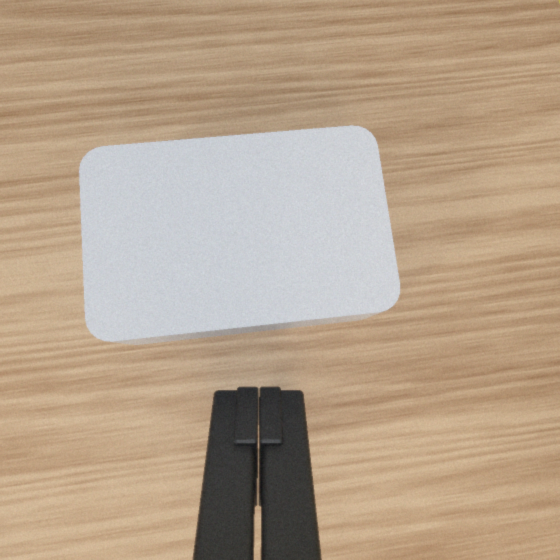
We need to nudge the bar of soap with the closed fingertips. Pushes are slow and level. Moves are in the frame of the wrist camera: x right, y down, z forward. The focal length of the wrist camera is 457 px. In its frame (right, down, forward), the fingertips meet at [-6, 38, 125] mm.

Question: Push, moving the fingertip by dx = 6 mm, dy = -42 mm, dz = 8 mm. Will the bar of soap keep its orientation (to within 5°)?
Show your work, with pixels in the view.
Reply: The push goes from [258, 419] to [279, 264].
In the view, it goes mostly up.
The center of mass is at [240, 239].
The push's line passes right of the center of mass.
Pushing up, right of the center of mass, turns it counterclockwise.
Answer: No.
